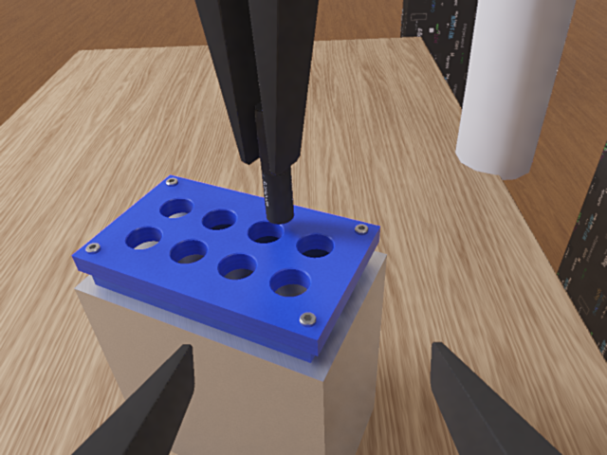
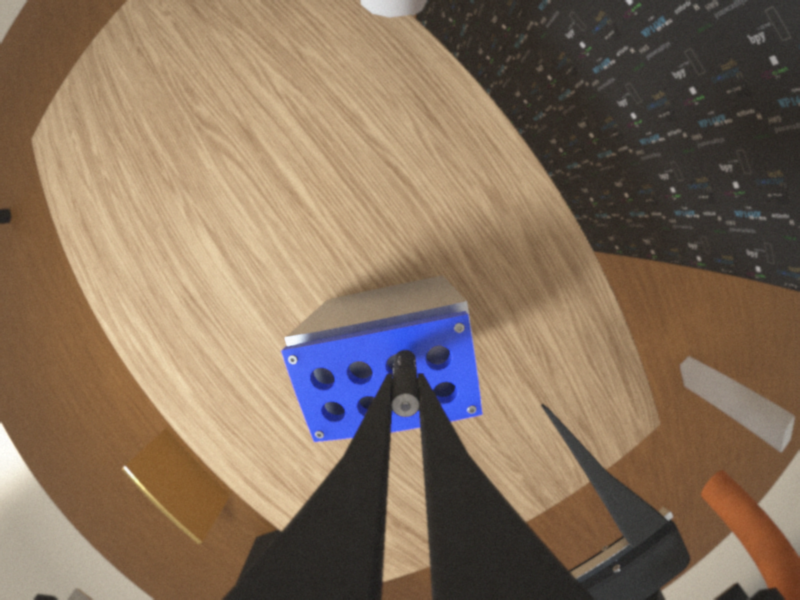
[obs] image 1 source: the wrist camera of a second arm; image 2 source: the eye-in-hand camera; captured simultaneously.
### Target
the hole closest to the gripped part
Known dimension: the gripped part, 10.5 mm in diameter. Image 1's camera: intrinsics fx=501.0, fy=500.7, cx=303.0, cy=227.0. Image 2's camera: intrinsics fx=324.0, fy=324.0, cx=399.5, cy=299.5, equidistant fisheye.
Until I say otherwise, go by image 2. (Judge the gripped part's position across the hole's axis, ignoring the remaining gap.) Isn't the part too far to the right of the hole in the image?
Yes
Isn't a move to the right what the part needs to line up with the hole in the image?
No
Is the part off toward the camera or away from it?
toward
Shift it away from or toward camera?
Away
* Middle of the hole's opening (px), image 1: (265, 231)
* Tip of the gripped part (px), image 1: (280, 216)
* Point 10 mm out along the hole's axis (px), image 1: (263, 209)
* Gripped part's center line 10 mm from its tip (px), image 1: (278, 194)
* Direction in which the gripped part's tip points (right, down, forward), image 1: [0.04, 0.78, 0.62]
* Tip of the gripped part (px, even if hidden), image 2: (405, 359)
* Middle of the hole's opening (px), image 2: (399, 366)
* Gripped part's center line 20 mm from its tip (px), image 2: (405, 377)
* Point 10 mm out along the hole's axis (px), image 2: (398, 374)
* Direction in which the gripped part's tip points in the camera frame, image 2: [0.01, -0.20, 0.98]
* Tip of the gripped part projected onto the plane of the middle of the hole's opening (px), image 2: (404, 355)
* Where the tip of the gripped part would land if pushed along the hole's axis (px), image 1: (281, 226)
